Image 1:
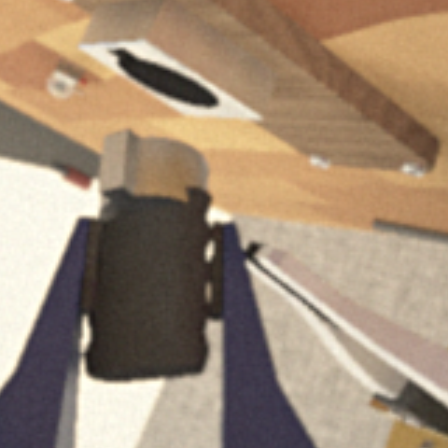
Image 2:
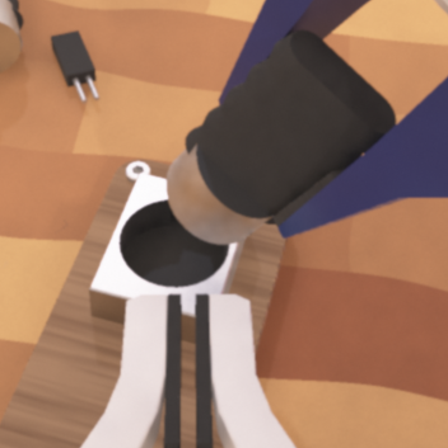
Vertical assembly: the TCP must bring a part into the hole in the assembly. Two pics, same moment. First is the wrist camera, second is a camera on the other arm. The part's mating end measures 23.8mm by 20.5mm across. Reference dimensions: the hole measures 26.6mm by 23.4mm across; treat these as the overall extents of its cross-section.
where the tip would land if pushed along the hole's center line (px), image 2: (206, 251)
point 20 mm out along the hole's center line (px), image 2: (176, 179)
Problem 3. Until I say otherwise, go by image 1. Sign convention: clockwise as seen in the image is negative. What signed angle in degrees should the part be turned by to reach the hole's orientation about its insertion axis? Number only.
14
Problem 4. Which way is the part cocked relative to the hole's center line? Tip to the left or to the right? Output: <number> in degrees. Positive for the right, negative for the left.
-16
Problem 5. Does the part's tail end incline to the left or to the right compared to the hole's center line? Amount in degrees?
16° right
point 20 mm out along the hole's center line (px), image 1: (130, 170)
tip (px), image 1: (156, 163)
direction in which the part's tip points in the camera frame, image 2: [-0.48, 0.45, 0.75]
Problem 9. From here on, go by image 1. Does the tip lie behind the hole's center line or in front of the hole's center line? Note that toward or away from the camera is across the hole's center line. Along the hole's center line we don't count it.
in front
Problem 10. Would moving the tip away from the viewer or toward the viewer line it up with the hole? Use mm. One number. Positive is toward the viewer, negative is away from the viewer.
-5.7
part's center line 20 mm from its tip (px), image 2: (266, 148)
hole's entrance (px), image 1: (167, 83)
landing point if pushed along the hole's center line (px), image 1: (190, 85)
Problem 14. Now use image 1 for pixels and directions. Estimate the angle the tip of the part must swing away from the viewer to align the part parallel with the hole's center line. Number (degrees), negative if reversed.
-24
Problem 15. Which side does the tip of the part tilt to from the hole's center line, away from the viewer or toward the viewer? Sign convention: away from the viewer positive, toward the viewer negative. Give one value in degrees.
24
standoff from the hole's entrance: 17.4 mm
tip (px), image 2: (210, 198)
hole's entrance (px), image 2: (174, 241)
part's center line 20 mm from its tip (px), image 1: (150, 256)
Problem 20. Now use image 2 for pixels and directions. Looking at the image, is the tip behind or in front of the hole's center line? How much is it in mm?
2.1 mm in front
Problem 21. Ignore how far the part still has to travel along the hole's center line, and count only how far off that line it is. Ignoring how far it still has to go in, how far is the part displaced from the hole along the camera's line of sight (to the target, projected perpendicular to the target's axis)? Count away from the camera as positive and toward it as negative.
-2.1 mm
